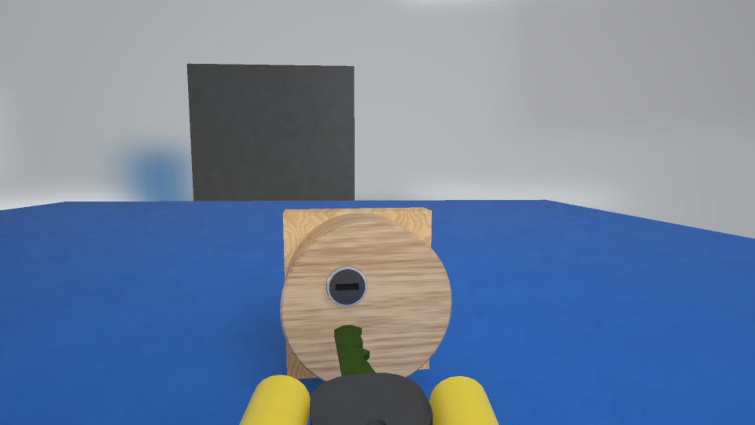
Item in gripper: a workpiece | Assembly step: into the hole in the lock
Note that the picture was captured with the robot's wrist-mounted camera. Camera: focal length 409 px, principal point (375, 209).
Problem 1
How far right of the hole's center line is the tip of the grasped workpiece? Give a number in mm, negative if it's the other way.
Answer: -3.6
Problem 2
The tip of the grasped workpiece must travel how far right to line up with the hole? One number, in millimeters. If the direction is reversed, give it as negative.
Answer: 3.6
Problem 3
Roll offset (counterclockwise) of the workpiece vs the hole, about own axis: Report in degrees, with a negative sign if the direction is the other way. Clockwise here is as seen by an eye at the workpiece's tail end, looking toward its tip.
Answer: 0
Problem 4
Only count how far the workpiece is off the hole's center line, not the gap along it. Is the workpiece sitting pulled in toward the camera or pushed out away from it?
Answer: Pushed out away from the camera, 1.8 mm.
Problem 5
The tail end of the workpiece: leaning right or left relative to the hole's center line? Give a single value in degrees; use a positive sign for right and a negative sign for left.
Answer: 1
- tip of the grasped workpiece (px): (347, 328)
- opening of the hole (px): (347, 287)
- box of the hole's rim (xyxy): [335, 283, 359, 290]
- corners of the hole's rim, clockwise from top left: (335, 284), (359, 283), (359, 289), (335, 290)
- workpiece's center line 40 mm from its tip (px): (366, 397)
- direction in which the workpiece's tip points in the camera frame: [-0.18, -0.11, 0.98]
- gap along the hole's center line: 35.8 mm
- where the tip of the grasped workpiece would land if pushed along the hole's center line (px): (339, 293)
